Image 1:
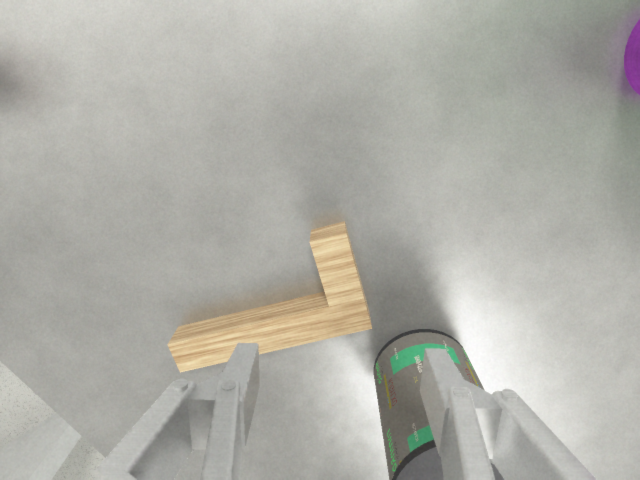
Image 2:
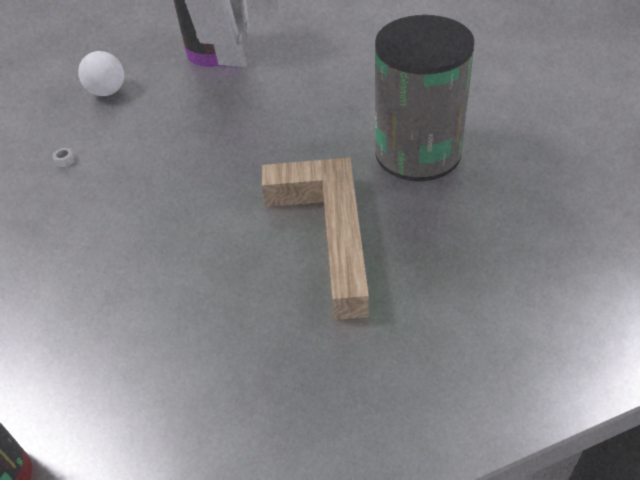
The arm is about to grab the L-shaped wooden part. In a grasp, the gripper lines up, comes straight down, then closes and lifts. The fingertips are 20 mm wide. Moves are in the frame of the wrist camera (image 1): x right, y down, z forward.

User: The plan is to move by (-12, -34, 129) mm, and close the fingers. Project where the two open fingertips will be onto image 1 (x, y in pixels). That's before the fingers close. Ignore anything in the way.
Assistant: (267, 261) and (359, 263)

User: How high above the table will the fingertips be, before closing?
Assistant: 17 mm

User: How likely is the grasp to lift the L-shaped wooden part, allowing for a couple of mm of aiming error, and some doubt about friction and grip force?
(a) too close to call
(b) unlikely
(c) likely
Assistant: a
